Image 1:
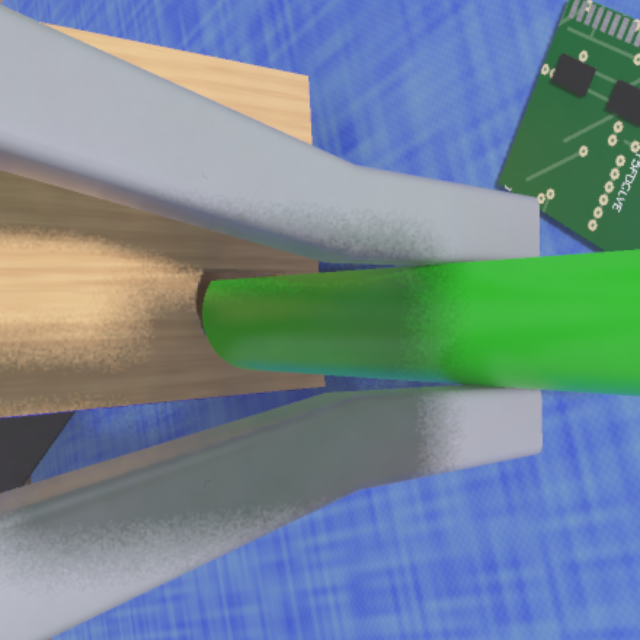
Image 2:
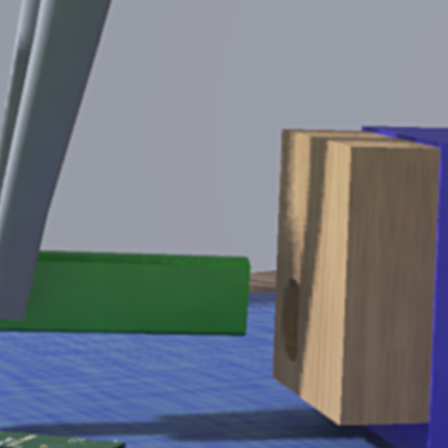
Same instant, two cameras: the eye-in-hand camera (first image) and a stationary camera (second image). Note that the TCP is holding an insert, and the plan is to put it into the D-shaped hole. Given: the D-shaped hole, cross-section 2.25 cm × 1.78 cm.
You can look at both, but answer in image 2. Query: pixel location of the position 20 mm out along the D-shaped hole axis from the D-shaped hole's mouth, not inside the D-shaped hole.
(219, 321)
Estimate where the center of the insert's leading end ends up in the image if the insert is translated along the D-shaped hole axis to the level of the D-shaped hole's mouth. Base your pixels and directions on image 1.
(220, 317)
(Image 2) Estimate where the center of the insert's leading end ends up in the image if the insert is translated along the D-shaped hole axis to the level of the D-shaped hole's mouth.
(289, 296)
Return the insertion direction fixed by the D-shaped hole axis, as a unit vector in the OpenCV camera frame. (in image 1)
[-0.71, 0.06, 0.71]
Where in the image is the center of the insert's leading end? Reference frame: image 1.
(253, 313)
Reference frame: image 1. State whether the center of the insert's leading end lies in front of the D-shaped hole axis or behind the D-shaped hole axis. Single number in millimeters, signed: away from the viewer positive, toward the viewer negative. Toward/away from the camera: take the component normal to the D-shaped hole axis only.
-7
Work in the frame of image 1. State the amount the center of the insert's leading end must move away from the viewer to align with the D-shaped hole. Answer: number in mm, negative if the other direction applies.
7
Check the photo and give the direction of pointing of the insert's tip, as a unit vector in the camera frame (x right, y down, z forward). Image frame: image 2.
[0.95, 0.05, 0.32]
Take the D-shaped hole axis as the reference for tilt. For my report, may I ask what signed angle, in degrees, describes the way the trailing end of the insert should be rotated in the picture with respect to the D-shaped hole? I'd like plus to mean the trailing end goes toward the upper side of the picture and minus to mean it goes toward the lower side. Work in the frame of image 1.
+3°
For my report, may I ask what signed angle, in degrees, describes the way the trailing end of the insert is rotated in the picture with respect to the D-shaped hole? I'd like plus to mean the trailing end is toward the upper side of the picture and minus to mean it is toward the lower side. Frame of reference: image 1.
-3°
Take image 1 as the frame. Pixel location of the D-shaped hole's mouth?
(247, 303)
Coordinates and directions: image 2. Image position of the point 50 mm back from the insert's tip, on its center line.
(56, 291)
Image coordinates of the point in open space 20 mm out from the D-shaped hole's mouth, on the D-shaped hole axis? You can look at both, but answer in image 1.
(302, 296)
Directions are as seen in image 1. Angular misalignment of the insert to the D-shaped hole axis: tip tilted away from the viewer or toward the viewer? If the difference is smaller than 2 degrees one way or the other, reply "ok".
ok
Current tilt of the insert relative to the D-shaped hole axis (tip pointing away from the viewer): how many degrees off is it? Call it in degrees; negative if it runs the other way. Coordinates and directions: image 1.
2
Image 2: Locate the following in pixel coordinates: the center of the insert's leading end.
(244, 296)
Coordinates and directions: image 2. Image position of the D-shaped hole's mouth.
(291, 320)
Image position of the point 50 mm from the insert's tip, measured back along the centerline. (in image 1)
(423, 311)
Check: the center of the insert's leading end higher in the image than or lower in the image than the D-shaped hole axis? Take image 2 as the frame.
higher
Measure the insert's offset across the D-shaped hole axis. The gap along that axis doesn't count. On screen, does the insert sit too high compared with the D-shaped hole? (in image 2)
Yes
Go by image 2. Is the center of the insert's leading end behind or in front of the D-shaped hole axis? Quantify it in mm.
behind, 2 mm
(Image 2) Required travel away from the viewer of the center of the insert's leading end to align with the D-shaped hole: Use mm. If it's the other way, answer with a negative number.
-2
